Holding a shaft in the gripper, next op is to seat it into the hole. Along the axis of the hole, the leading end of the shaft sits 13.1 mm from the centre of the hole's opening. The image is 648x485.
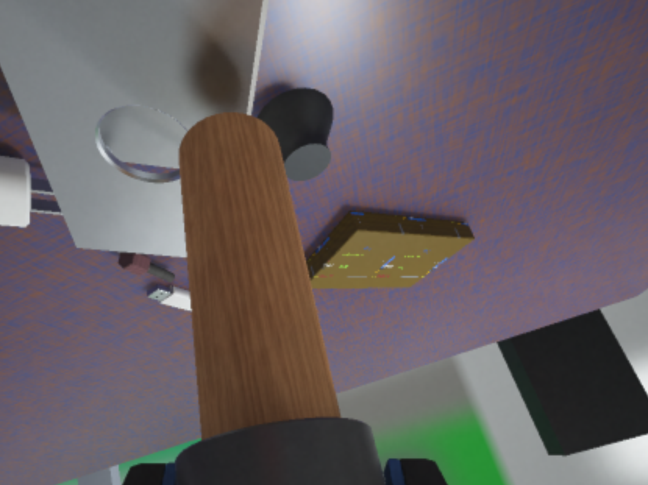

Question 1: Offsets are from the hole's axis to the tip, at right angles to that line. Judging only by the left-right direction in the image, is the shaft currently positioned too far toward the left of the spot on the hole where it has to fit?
No

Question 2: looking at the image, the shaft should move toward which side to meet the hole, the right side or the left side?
the left side

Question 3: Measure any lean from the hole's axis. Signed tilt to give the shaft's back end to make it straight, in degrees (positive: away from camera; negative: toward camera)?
+5°

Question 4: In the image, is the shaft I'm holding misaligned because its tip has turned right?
No

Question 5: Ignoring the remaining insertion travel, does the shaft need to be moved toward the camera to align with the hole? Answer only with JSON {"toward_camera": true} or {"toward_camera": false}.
{"toward_camera": false}

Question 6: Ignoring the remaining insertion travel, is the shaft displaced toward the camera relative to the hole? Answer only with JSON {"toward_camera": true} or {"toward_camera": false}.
{"toward_camera": true}
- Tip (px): [230, 158]
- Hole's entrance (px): [147, 148]
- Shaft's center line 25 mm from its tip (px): [242, 236]
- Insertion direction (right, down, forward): [-0.02, -0.93, 0.38]
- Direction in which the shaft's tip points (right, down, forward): [-0.16, -0.89, 0.43]
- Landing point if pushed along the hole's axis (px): [231, 120]
